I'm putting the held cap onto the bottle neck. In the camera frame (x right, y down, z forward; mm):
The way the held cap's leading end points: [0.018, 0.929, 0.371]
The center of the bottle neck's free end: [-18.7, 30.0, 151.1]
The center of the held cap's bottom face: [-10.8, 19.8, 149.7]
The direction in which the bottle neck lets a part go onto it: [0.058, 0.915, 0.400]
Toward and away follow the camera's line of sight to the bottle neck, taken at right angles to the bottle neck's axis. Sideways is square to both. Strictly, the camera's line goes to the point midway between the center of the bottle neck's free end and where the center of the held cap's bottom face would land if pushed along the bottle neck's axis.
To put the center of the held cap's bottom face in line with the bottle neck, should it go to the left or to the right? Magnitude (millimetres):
left, 8.8 mm
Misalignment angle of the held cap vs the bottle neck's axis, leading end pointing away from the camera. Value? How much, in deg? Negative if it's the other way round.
-2
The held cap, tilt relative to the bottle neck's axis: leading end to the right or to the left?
left
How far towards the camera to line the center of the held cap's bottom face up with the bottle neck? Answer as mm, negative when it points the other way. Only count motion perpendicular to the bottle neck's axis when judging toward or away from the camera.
+1.5
